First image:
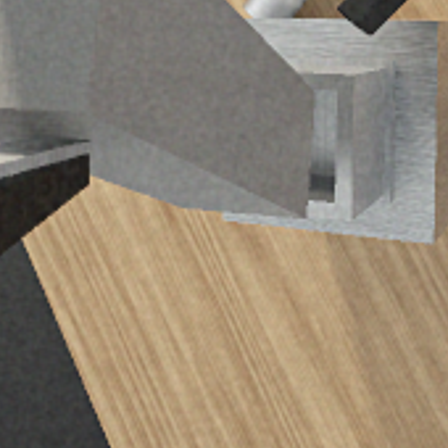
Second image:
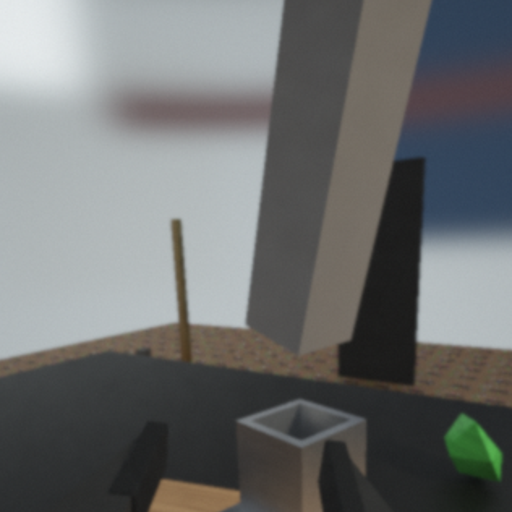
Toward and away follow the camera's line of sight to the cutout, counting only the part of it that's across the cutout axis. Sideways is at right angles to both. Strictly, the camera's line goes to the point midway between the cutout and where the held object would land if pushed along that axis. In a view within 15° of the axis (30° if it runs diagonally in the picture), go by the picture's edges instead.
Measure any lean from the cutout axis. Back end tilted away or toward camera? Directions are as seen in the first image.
toward

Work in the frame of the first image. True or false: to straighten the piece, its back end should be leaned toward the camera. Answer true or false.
false

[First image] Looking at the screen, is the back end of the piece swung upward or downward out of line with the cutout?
upward

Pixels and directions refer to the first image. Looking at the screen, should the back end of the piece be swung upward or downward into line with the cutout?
downward

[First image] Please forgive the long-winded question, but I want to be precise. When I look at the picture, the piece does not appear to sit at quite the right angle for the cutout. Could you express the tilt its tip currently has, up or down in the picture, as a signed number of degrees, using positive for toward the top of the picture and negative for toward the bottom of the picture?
-14°

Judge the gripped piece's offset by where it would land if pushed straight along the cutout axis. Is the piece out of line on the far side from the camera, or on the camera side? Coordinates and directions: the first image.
On the camera side, 4 mm.
